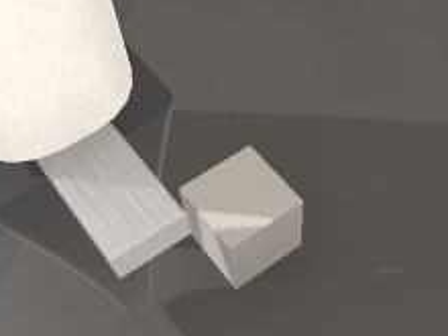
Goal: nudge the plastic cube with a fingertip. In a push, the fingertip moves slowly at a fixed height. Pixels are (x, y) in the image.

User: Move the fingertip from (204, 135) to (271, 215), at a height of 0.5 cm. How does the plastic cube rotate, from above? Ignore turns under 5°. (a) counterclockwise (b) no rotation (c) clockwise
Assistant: c
